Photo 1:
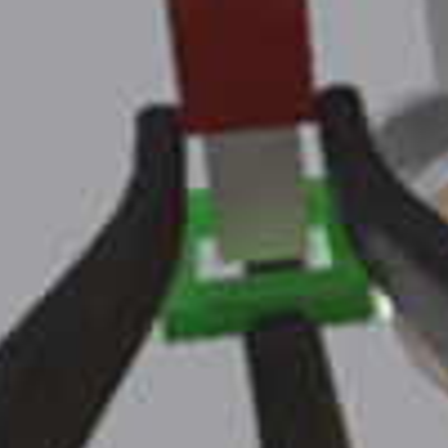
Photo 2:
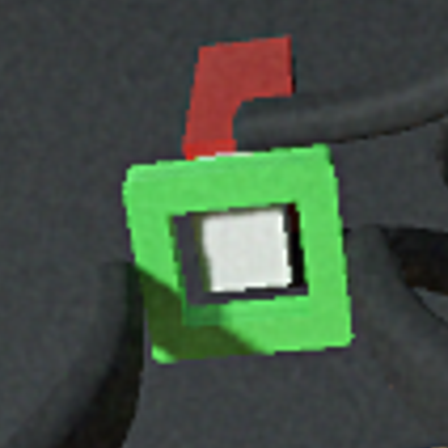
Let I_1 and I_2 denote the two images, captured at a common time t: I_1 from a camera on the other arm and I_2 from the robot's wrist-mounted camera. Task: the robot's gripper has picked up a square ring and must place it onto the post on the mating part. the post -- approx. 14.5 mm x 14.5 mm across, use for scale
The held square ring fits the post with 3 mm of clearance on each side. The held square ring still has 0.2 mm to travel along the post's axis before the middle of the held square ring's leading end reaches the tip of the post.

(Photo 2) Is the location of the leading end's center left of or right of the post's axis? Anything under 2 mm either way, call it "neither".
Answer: neither
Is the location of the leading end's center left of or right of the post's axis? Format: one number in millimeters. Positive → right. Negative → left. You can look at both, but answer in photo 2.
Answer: 0
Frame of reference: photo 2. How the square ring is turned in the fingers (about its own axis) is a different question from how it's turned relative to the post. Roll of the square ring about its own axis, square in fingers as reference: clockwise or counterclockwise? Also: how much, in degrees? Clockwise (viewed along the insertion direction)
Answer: 0°
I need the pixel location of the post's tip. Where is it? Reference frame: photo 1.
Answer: x=262, y=233
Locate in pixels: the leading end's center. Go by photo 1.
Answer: x=258, y=235
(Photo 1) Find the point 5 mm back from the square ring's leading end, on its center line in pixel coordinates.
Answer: x=261, y=261
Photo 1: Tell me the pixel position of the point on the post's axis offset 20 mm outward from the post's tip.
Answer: x=273, y=335
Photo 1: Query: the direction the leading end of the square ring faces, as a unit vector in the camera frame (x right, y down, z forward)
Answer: [-0.10, -0.90, -0.43]
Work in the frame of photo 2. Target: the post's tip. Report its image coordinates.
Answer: x=241, y=249
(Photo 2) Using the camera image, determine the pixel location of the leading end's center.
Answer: x=241, y=246
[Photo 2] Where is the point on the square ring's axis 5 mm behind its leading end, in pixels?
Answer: x=240, y=261
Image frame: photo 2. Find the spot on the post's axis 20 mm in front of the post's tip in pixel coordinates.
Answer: x=238, y=311
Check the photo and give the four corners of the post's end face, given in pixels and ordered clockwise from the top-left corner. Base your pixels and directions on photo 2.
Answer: x=191, y=214, x=280, y=204, x=290, y=283, x=203, y=292
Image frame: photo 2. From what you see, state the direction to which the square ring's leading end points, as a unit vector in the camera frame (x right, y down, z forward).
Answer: [0.07, -0.41, 0.91]
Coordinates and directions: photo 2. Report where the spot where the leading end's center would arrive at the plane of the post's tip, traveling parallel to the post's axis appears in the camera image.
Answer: x=241, y=246
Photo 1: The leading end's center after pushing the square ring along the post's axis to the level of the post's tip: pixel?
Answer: x=258, y=234
